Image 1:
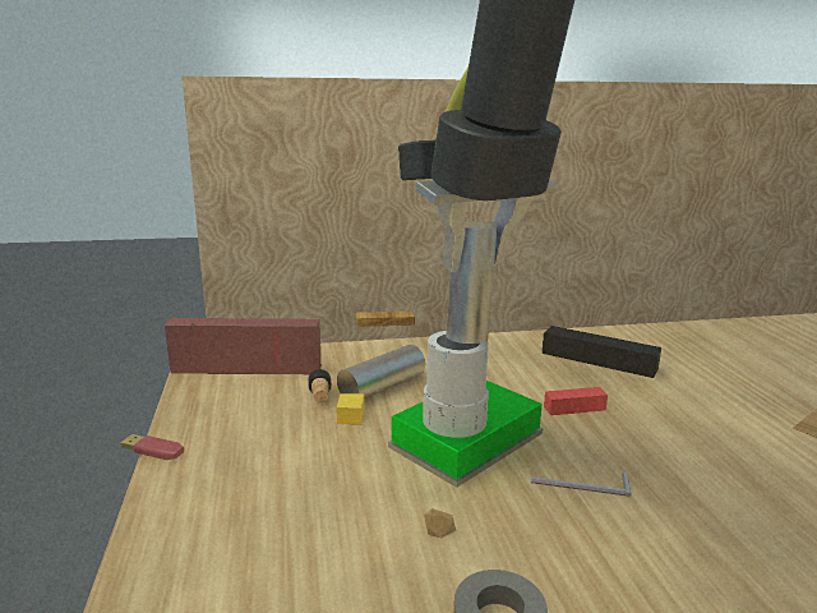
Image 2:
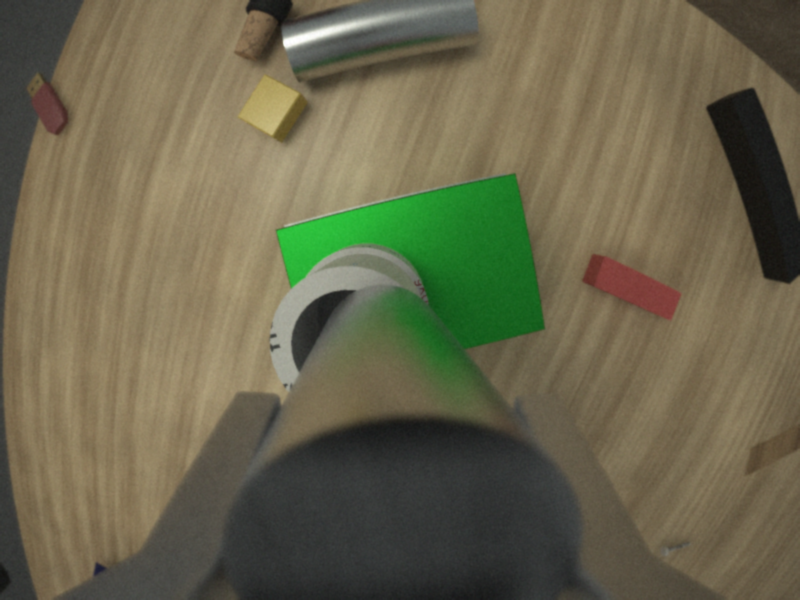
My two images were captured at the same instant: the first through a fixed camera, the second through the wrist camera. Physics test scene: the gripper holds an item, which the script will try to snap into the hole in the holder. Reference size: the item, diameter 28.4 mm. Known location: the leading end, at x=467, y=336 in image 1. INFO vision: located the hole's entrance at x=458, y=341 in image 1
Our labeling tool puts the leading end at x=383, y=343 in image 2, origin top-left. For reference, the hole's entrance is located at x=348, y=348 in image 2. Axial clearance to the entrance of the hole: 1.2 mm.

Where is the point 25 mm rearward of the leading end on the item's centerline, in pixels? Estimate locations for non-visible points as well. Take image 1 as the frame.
x=469, y=300
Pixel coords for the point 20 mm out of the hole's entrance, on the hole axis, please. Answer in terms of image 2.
x=337, y=378
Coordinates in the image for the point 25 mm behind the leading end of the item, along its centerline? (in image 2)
x=386, y=377
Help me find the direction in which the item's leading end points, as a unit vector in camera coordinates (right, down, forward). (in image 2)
[-0.05, -0.14, 0.99]
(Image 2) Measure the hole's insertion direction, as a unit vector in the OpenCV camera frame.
[0.01, -0.18, 0.98]
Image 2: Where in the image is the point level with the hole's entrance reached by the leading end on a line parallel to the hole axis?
x=383, y=342
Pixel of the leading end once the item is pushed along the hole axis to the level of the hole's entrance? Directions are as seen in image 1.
x=466, y=338
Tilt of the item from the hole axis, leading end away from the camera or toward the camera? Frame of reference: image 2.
Away
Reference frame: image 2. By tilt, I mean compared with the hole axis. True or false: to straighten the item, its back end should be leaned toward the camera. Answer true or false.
false
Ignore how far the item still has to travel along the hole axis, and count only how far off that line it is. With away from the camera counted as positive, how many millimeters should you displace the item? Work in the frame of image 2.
3.6 mm
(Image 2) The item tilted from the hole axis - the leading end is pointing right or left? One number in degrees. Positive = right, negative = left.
-3
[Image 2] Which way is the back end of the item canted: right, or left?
It's canted right.
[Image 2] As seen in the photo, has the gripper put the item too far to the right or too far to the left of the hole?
It has put it too far to the right.
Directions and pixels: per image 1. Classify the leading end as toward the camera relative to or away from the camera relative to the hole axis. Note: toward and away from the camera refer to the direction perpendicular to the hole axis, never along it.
Away
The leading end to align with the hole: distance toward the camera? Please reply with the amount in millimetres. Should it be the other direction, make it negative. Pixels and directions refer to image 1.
6.2
